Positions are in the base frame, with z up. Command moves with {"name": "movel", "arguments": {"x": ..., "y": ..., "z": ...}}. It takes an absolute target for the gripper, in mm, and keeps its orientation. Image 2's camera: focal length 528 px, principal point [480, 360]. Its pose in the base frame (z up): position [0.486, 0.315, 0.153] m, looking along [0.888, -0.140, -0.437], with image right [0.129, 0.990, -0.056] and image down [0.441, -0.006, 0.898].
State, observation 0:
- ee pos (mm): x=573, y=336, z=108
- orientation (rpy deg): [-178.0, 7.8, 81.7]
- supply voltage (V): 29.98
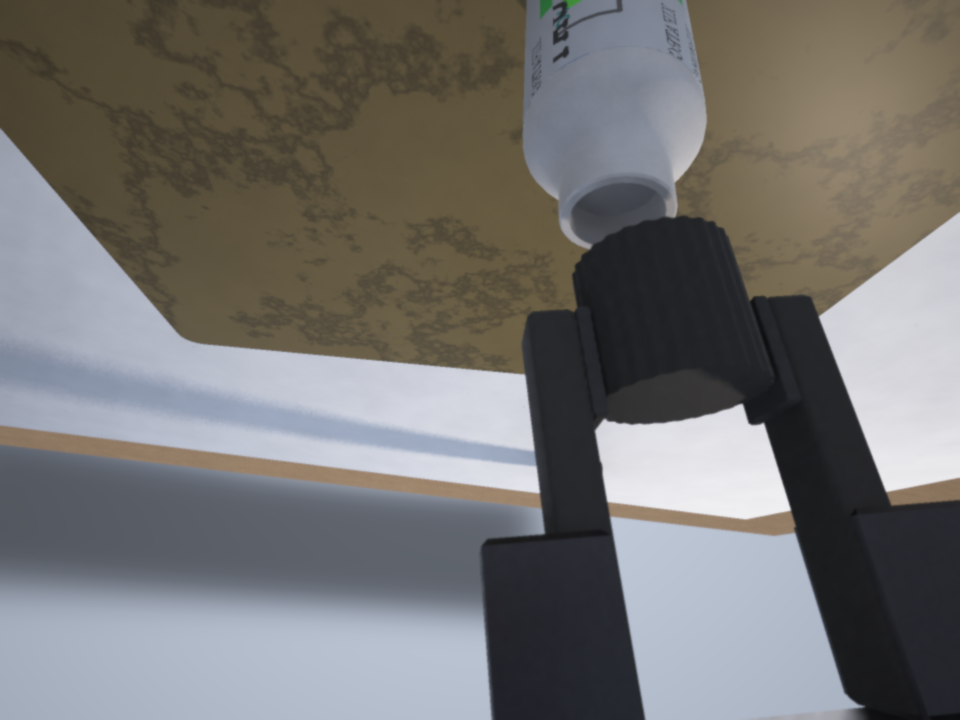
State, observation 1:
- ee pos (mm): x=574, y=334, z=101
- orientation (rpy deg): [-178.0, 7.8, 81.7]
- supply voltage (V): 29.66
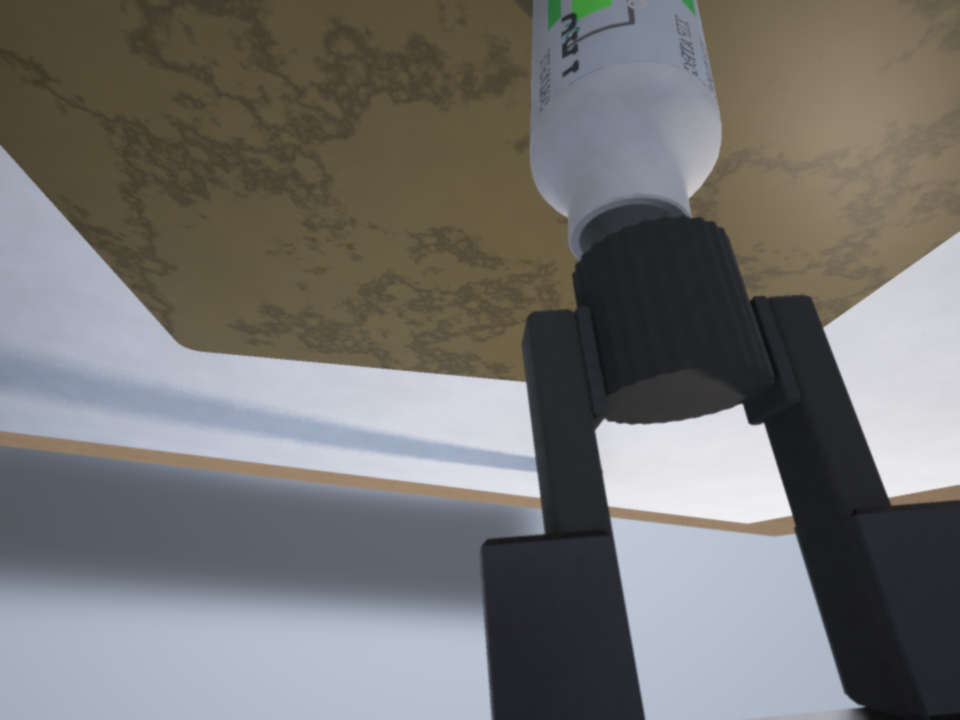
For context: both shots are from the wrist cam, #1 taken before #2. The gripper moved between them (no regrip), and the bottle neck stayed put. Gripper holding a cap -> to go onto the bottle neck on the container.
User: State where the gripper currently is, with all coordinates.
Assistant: x=574, y=334, z=101
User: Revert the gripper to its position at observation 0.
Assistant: {"name": "movel", "arguments": {"x": 573, "y": 336, "z": 108}}
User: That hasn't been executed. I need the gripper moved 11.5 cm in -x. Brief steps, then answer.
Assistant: Now at x=574, y=334, z=101
Move by x=-115, y=0, z=0
x: 574 - 115 = 459
y: 334 + 0 = 334
z: 101 + 0 = 101
Final answer: {"name": "movel", "arguments": {"x": 459, "y": 334, "z": 101}}
